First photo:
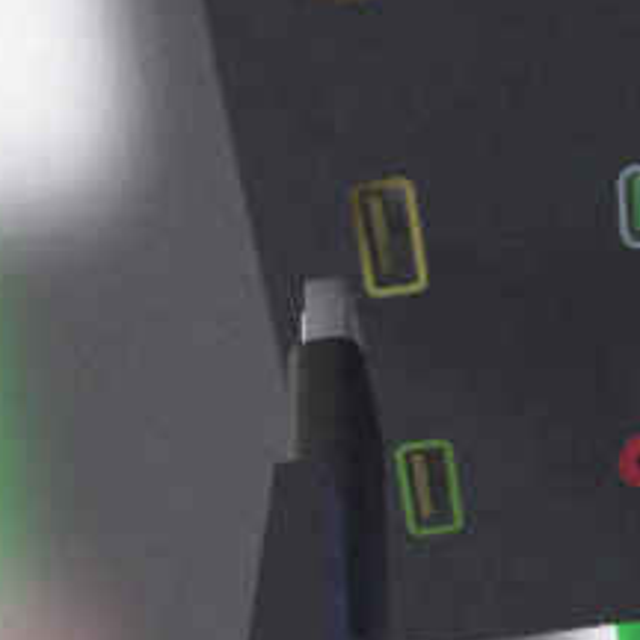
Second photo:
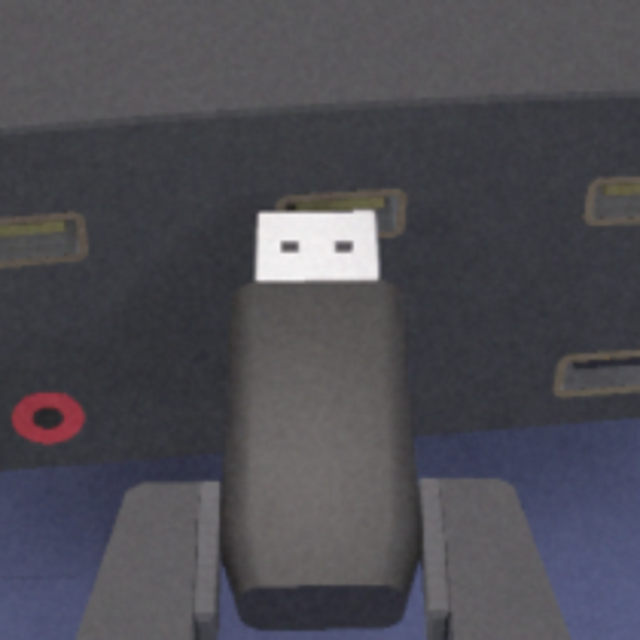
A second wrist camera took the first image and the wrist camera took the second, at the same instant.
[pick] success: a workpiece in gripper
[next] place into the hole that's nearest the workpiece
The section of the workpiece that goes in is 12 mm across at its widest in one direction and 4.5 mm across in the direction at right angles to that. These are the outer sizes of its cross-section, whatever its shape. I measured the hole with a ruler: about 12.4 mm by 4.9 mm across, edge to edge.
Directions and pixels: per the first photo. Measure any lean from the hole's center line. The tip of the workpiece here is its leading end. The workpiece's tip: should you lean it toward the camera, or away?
away
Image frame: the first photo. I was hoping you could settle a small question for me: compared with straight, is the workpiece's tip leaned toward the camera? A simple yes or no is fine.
Yes
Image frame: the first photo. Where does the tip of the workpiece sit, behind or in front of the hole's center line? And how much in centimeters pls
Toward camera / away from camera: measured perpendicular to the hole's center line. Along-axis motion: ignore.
behind, 0.47 cm
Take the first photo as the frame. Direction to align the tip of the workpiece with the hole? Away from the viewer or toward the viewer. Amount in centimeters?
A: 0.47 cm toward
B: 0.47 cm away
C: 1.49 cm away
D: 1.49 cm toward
A
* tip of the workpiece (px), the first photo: (336, 323)
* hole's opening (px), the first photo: (389, 238)
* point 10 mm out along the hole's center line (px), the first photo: (391, 283)
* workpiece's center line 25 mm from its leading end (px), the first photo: (338, 489)
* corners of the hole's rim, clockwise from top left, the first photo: (357, 191), (403, 184), (419, 283), (375, 289)
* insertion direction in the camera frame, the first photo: [-0.01, -0.65, 0.76]
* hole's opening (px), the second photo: (340, 216)
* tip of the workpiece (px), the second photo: (316, 228)
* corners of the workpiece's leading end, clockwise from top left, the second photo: (257, 212), (376, 210), (375, 245), (258, 246)
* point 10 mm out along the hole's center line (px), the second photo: (353, 275)
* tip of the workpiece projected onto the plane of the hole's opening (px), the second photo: (305, 172)
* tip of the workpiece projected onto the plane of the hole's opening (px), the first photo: (336, 277)
